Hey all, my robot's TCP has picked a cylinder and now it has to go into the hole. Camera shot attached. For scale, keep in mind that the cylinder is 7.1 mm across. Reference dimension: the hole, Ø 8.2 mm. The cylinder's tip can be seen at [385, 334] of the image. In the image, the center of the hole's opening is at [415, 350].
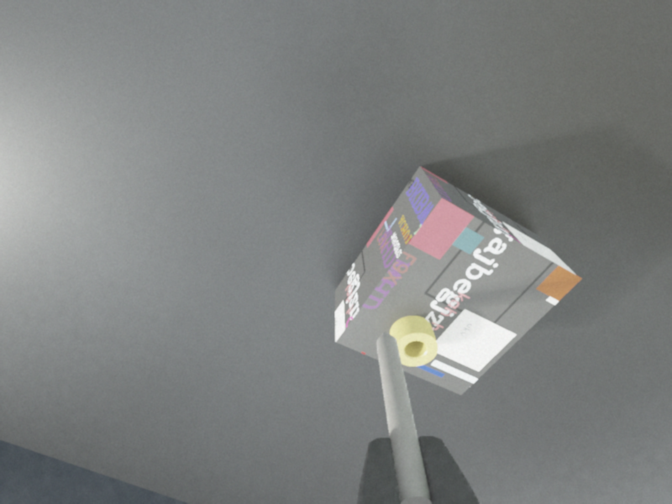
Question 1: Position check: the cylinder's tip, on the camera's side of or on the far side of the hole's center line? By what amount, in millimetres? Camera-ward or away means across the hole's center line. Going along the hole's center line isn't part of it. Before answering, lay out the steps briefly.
Tip at [385, 334], hole at [415, 350]
Gap along the axis ≈ 2.0 mm
Pushed straight in, it lands at [384, 330]
Its miss has a component of 25.0 px towards the camera
Scale that way ≈ 2.08 px/mm
Offset = 25.0 / 2.08 = 12.0 mm
So: camera's side, 12.0 mm
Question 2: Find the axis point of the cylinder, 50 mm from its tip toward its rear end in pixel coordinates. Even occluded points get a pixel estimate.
[410, 475]
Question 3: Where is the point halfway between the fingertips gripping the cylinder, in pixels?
[404, 441]
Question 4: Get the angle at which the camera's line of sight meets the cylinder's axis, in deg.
42°
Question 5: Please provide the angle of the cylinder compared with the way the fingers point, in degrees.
0°
